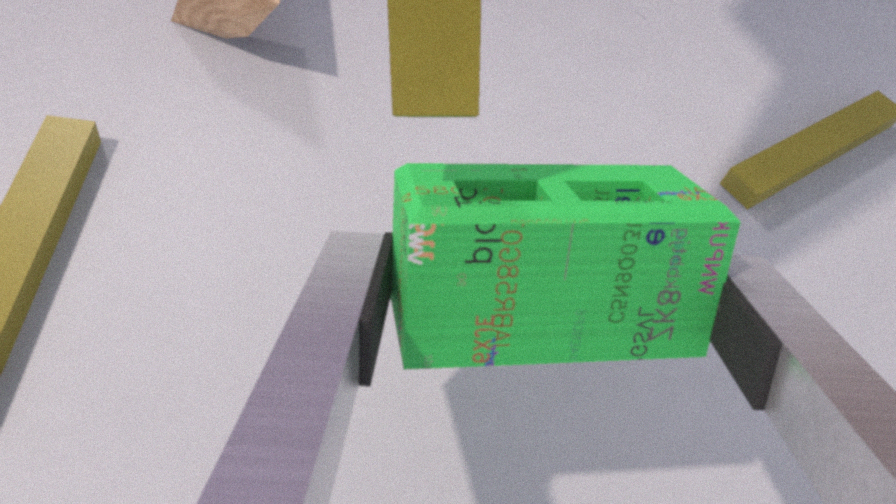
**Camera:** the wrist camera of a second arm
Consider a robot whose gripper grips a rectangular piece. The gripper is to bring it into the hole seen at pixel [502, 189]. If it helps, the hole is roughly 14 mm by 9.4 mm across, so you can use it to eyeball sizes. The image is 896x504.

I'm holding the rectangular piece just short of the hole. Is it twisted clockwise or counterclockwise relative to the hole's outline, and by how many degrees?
Clockwise, 10 degrees.

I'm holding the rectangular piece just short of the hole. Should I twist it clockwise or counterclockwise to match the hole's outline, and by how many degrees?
Counterclockwise, 10 degrees.

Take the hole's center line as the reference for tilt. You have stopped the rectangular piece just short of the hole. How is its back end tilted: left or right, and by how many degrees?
Left, 3°

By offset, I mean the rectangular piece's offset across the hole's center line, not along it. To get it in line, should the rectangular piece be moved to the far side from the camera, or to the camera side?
To the far side from the camera, 3 mm.

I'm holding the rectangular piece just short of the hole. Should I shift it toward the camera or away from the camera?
I should shift it away from the camera.

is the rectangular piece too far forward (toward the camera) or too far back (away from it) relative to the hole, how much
too far forward, 3 mm

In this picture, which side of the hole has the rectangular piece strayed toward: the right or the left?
It has strayed toward the left.

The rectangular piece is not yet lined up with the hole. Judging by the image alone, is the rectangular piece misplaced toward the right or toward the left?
Toward the left

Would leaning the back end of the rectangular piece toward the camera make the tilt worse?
Yes

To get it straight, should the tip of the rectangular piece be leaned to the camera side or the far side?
Lean it 5° to the camera side.
